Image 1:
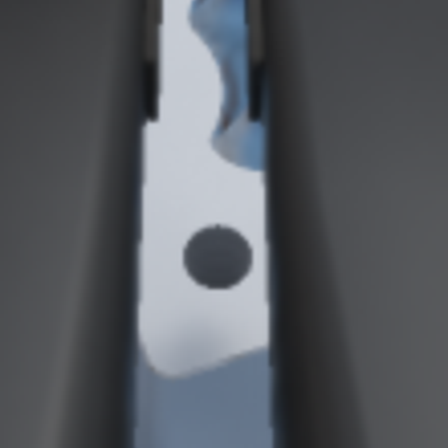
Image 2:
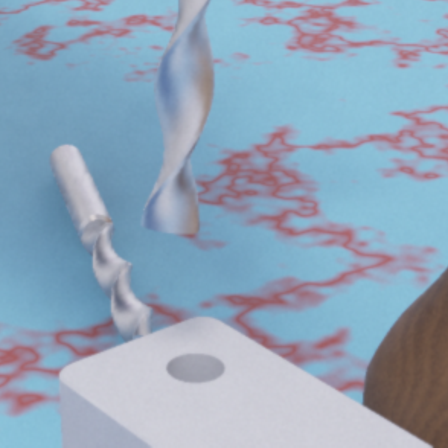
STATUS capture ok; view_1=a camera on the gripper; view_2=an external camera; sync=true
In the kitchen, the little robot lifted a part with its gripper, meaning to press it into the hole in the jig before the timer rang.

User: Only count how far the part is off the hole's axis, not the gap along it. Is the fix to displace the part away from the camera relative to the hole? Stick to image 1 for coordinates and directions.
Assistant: Yes
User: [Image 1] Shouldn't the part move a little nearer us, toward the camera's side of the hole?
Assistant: No
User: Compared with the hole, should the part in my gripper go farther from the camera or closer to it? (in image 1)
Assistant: It should go farther from the camera.
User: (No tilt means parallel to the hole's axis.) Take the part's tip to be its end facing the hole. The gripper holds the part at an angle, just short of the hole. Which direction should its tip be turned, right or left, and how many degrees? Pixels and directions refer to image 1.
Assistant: Left, 6 degrees
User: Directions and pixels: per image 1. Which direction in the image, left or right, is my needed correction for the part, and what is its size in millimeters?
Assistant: Left, 3.4 mm
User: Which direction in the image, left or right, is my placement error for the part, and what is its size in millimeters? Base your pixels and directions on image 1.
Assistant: Right, 3.4 mm
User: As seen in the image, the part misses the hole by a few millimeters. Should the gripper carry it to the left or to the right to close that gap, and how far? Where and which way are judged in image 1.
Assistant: To the left, 3.4 mm
